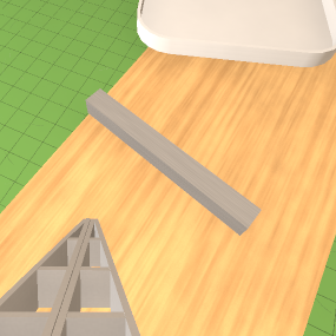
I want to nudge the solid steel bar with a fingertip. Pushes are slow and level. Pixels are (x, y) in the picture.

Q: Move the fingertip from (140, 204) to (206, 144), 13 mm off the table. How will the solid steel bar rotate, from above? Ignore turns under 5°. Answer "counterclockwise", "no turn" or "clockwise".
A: counterclockwise
